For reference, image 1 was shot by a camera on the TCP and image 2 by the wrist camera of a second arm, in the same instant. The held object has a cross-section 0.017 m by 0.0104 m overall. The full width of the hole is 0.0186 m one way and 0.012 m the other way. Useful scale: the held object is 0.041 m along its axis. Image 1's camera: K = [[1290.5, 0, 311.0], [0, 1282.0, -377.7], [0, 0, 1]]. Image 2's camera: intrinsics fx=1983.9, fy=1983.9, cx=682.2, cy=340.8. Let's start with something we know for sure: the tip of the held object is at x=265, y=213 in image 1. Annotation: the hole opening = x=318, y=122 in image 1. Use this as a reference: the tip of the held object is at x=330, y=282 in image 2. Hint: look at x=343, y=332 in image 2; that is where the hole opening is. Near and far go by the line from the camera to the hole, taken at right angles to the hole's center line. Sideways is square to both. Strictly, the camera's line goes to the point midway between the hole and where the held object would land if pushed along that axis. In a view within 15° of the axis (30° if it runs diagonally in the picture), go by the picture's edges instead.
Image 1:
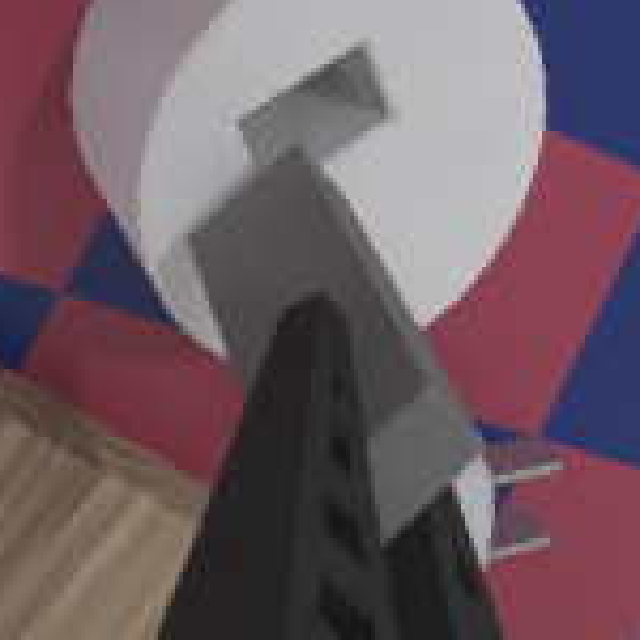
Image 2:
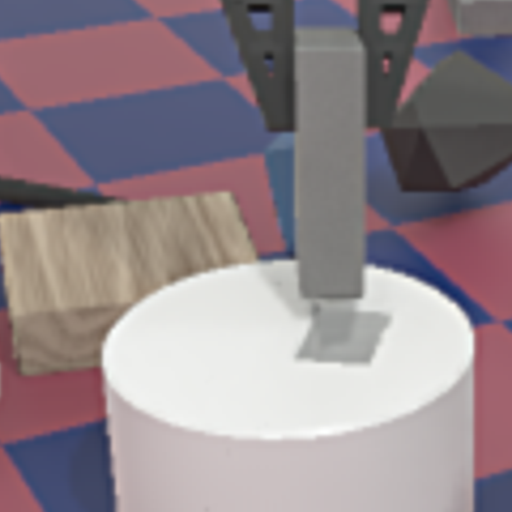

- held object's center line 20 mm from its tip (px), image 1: x=317, y=326
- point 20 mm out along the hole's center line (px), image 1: x=396, y=204
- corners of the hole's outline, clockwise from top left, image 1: x=238, y=125, x=364, y=44, x=394, y=120, x=271, y=201
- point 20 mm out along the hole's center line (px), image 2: x=339, y=220
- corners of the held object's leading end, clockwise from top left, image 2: x=296, y=266, x=358, y=265, x=365, y=298, x=300, y=299
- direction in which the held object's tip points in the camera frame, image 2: [-0.05, 0.94, 0.35]
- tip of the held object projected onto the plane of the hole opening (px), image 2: x=330, y=299
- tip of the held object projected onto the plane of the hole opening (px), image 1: x=255, y=200
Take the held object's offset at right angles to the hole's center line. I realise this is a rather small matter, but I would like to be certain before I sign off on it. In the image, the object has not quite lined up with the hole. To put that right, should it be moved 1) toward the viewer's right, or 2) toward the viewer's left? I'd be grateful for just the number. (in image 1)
1
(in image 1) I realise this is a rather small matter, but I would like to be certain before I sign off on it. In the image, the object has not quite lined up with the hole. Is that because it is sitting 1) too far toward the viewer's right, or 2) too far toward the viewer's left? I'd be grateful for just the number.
2
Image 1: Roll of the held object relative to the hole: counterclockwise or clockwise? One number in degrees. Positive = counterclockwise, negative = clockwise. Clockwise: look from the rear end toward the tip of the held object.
16
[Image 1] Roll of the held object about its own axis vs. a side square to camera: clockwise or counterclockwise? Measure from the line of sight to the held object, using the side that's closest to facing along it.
counterclockwise
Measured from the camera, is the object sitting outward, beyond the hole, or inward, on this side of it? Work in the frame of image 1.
Outward
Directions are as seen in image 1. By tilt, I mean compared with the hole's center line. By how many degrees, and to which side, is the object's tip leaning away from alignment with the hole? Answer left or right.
8 degrees, right
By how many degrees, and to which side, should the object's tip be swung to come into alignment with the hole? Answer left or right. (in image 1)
8 degrees, left
